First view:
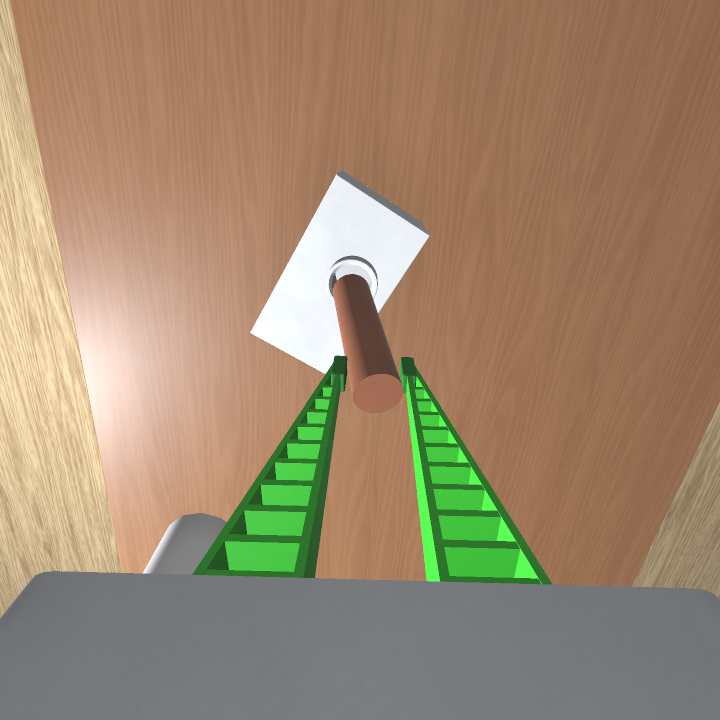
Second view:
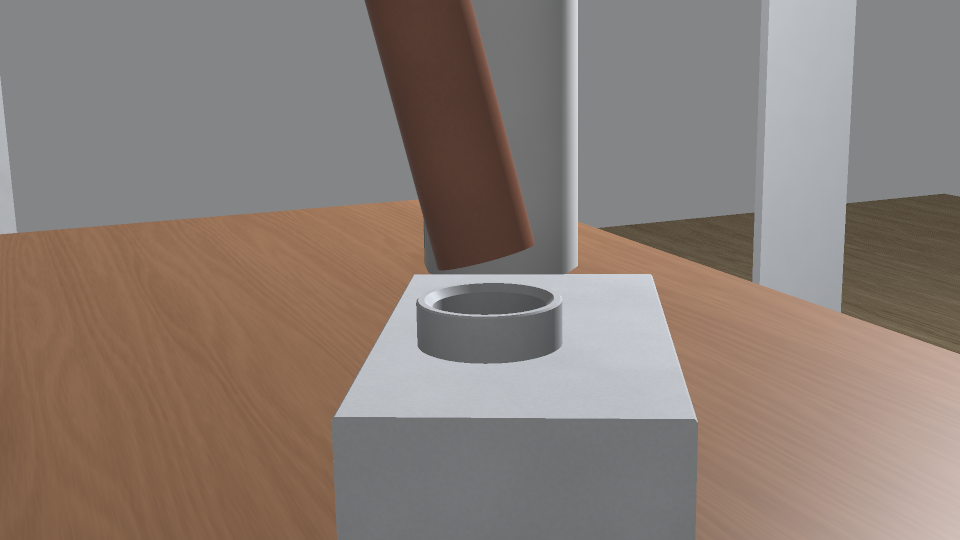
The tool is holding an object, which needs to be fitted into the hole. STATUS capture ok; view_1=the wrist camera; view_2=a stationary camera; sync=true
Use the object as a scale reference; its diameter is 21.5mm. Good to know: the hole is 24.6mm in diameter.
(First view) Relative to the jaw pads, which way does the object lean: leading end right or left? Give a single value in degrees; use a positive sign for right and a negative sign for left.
-10
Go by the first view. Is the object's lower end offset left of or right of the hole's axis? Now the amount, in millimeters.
Right, 0.2 mm
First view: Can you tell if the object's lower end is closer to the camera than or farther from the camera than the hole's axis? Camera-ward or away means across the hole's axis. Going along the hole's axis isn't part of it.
Farther
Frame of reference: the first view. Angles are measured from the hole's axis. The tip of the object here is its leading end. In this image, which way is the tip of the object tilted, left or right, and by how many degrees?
Left, 12 degrees
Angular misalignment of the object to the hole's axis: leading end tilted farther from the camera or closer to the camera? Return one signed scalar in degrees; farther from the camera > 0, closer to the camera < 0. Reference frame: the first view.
-9
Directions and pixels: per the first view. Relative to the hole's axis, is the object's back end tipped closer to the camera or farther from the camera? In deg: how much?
Farther, 9°
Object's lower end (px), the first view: (351, 290)
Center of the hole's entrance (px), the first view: (351, 285)
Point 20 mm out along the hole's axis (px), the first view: (350, 294)
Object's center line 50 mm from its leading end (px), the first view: (363, 337)
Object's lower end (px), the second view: (486, 256)
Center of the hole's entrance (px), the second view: (489, 298)
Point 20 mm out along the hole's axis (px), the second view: (487, 206)
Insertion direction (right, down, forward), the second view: [0.02, 0.98, 0.22]
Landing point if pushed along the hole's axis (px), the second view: (486, 297)
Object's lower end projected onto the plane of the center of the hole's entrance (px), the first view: (351, 286)
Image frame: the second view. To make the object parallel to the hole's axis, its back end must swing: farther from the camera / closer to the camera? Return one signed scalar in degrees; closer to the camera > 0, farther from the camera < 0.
+6
